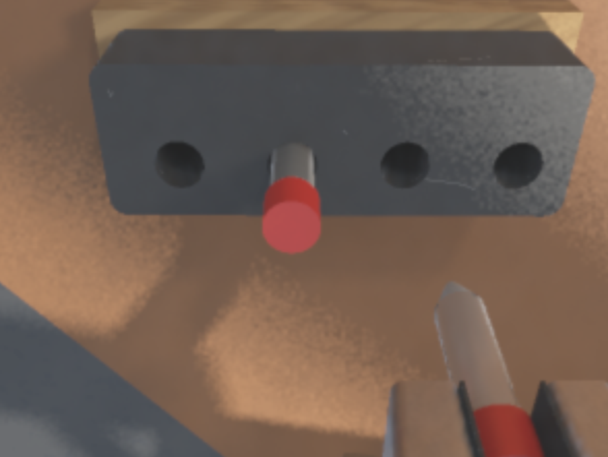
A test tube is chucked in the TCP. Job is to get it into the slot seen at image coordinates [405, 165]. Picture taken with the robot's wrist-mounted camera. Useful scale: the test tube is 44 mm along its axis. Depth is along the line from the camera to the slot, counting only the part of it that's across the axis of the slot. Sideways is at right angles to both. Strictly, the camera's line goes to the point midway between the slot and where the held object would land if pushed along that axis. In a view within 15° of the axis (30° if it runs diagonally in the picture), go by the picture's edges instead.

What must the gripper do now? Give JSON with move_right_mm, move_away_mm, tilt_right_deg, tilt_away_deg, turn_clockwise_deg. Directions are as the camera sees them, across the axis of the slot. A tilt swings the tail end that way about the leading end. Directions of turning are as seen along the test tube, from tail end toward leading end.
{"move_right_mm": -2.0, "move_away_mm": -10.9, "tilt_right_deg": 0, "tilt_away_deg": 0, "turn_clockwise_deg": 0}
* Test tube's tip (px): (451, 286)
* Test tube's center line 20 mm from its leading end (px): (473, 360)
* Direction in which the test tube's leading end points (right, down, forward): [0.00, -0.62, 0.78]
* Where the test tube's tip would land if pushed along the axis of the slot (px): (428, 209)
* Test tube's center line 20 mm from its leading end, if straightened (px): (473, 360)
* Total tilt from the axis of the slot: 0°
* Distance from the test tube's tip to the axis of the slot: 11 mm
